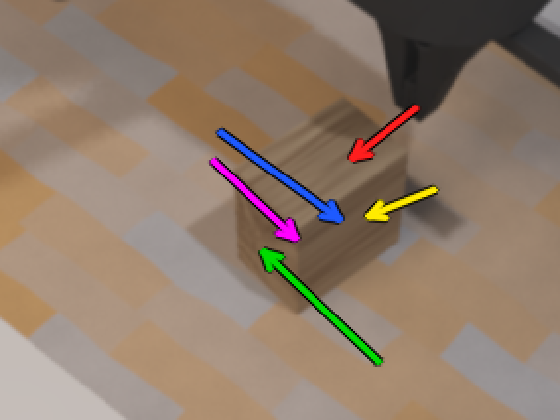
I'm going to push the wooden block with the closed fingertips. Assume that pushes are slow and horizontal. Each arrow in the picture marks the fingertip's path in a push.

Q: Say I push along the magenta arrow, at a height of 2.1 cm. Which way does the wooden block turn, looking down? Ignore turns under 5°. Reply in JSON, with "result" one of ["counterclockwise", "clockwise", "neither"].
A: {"result": "counterclockwise"}
